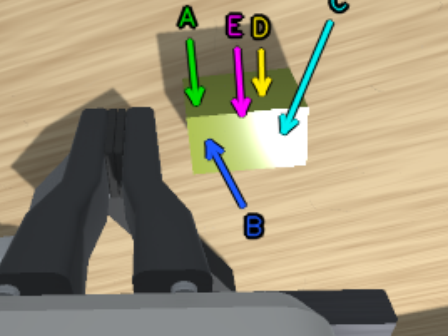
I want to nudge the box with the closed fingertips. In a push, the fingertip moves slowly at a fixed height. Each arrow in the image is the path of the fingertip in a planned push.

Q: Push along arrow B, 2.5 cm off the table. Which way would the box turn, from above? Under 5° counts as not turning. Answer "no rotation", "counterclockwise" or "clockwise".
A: clockwise
